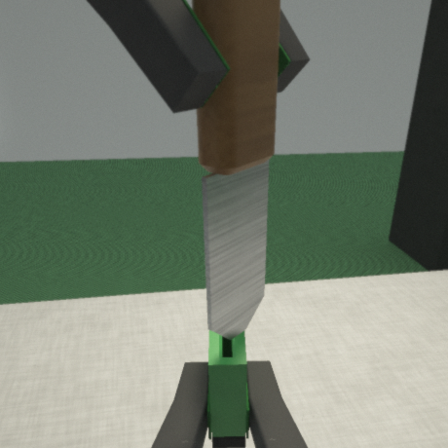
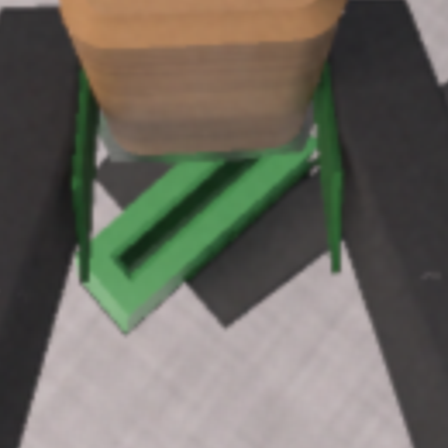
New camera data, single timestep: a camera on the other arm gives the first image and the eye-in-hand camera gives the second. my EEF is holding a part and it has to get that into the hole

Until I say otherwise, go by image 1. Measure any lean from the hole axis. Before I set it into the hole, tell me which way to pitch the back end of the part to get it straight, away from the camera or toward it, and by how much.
Toward the camera by 4°

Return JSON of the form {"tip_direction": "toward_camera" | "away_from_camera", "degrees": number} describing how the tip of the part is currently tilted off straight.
{"tip_direction": "toward_camera", "degrees": 4}

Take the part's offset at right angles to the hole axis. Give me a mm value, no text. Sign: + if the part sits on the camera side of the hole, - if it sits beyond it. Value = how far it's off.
4

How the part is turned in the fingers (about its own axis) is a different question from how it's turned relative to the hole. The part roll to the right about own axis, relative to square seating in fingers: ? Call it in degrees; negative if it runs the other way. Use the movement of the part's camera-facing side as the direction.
+1

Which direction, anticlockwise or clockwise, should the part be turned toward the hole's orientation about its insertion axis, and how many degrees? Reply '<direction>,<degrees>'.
anticlockwise,39
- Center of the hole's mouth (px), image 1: [226, 327]
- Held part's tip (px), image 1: [237, 334]
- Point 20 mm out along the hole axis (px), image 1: [225, 271]
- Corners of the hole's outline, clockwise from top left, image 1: [221, 302], [231, 302], [232, 355], [222, 355]
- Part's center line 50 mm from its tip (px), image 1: [237, 164]
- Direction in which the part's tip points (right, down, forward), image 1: [-0.01, 0.83, 0.56]
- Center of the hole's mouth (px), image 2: [199, 198]
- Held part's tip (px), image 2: [207, 158]
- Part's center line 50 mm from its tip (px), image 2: [206, 103]
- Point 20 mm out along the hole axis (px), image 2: [208, 174]
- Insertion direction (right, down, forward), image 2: [-0.09, 0.32, 0.94]
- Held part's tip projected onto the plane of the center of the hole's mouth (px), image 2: [207, 159]
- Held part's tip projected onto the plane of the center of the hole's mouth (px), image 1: [237, 335]
